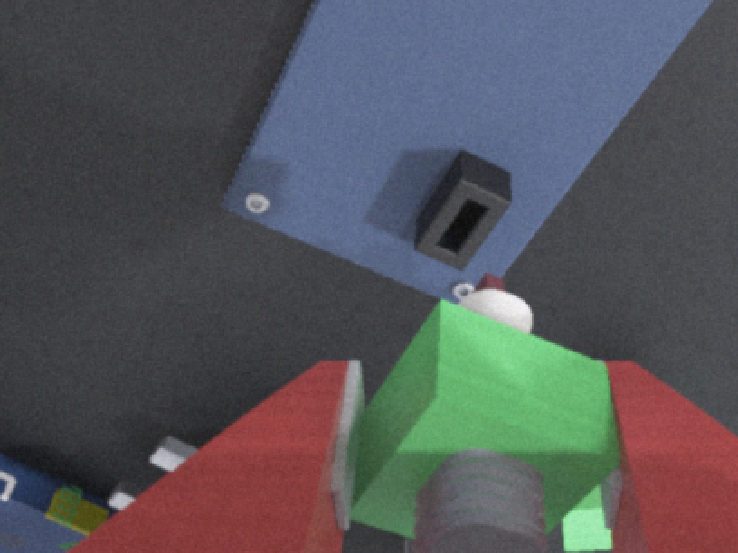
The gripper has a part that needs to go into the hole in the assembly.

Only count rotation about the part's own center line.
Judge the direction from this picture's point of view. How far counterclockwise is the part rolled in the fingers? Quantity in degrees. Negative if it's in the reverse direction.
-28

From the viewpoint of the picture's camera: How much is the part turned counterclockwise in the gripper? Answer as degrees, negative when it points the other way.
-28

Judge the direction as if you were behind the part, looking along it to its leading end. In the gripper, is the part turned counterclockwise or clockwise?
clockwise

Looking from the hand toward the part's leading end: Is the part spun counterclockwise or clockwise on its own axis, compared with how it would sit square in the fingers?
clockwise
